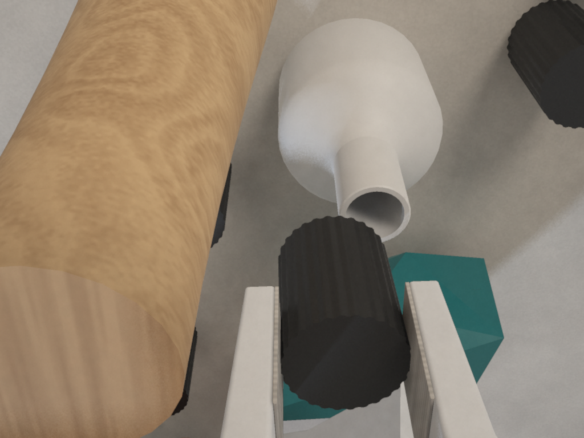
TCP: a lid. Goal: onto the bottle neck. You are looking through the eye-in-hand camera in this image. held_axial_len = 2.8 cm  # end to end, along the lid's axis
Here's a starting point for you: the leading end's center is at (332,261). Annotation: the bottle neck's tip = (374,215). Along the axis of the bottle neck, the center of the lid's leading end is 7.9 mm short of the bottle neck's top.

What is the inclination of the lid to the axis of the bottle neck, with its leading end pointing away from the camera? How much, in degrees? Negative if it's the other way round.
3
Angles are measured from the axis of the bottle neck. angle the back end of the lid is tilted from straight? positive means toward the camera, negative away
+3°
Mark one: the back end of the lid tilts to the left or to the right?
right
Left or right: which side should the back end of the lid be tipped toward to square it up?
Left
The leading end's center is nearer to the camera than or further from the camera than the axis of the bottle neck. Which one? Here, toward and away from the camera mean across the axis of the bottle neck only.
Further
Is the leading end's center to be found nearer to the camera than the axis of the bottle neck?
No
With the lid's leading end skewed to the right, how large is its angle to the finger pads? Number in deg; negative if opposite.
-1
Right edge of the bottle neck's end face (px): (410,211)
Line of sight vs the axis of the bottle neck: 37°
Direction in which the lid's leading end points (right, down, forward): [-0.03, -0.55, 0.84]
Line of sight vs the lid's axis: 37°
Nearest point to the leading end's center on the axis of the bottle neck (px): (379,240)
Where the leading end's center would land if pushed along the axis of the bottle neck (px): (330,236)
